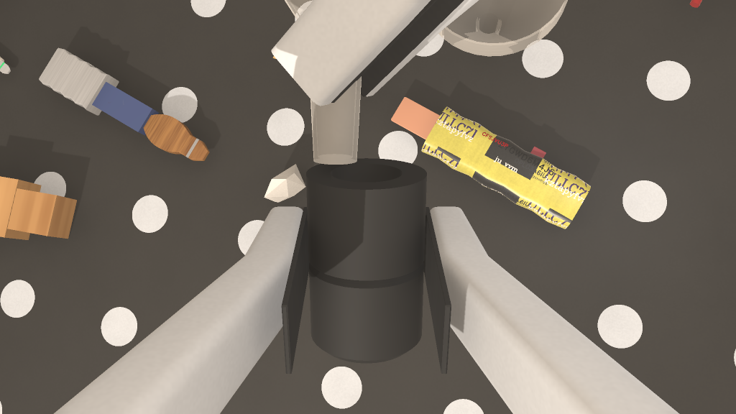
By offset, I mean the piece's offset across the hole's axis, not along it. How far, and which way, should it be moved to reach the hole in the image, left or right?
6.0 mm right
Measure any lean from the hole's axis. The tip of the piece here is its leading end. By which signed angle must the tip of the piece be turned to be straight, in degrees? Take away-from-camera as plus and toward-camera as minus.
+4.0°
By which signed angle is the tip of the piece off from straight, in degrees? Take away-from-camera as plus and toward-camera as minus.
-4.0°
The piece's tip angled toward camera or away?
toward
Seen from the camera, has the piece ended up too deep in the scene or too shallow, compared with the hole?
Too deep
